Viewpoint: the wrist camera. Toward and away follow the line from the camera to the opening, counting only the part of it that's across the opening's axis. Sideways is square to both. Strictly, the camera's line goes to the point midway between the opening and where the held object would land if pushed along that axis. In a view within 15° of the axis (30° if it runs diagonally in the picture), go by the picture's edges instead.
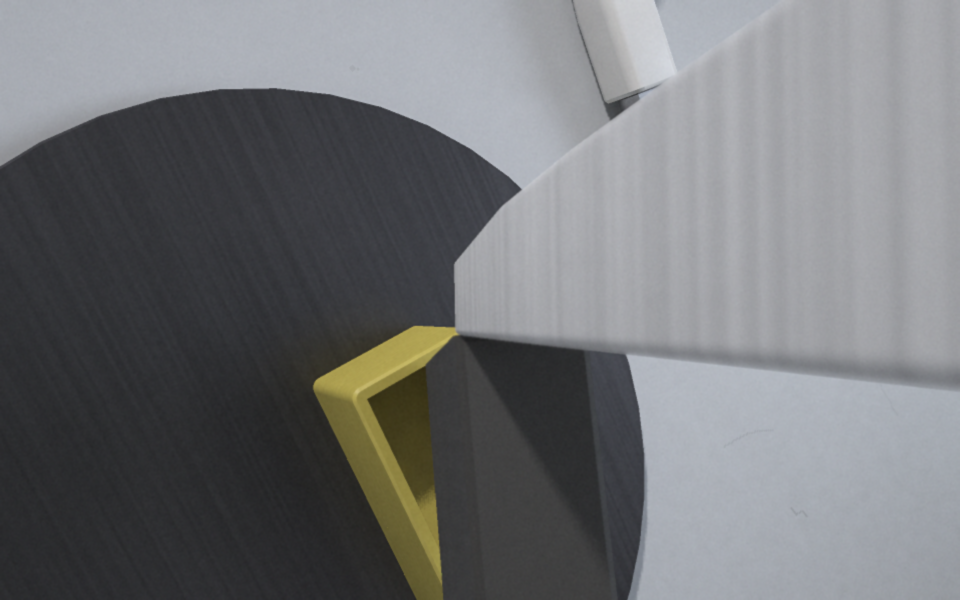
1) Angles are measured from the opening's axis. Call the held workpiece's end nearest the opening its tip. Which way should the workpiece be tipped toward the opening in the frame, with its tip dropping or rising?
rising
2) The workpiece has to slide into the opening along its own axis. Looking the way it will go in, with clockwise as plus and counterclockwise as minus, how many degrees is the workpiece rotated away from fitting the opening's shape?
+25°
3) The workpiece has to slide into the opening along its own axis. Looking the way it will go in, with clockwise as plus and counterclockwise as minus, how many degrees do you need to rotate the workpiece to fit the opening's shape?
-25°
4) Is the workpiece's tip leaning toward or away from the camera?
It's leaning away from the camera.
